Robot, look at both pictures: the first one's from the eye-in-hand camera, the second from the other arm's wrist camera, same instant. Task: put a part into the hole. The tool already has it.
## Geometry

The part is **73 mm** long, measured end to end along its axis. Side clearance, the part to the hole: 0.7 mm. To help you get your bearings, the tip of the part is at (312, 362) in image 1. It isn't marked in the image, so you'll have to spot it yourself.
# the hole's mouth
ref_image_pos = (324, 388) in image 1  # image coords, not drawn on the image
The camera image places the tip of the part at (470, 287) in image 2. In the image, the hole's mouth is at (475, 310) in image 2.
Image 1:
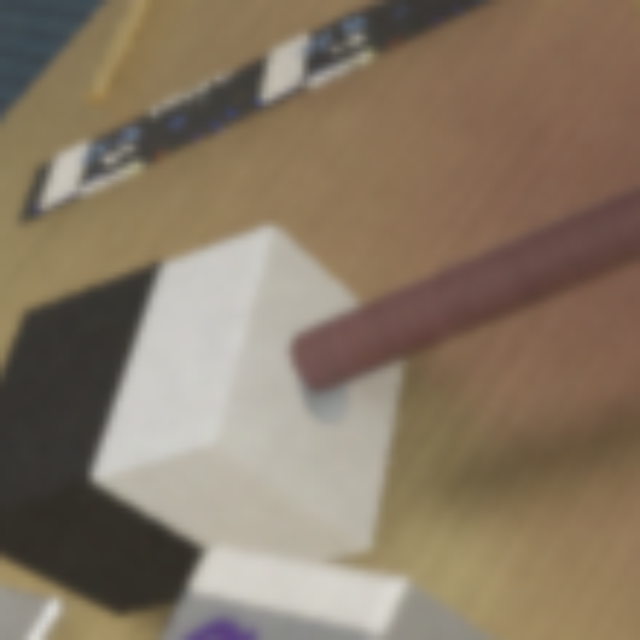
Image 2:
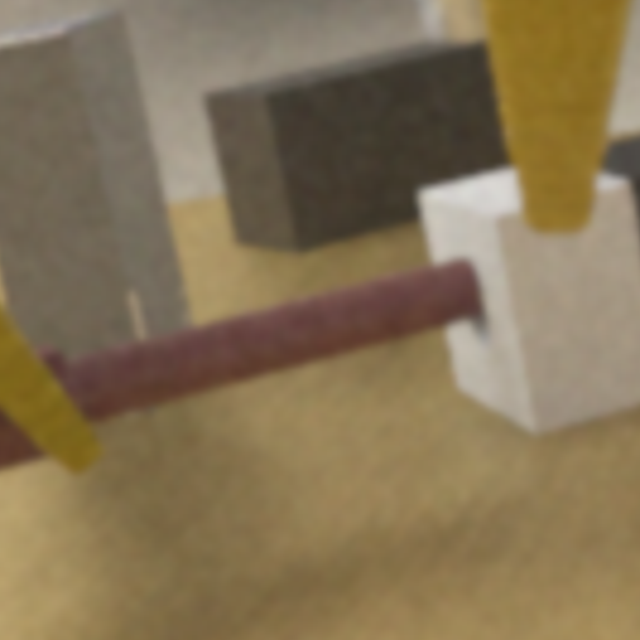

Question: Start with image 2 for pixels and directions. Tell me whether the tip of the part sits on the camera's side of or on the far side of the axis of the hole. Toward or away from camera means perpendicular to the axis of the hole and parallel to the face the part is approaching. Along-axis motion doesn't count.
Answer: Camera's side
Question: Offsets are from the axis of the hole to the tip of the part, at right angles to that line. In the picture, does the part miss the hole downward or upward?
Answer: It misses upward in the picture.
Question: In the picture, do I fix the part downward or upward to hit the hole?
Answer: Fix it downward in the picture.
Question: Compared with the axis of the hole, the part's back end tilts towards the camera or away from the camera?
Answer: Towards
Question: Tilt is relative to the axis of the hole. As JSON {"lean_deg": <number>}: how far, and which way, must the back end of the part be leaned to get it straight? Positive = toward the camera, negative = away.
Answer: {"lean_deg": -5.8}
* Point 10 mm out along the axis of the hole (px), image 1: (389, 368)
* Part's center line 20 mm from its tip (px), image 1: (445, 305)
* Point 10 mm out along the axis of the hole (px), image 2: (404, 329)
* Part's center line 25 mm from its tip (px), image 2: (290, 335)
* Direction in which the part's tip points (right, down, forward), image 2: [0.88, -0.23, 0.41]
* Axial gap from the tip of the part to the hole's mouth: 0.6 mm
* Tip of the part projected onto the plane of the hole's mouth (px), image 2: (474, 286)
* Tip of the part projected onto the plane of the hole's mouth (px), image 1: (308, 363)
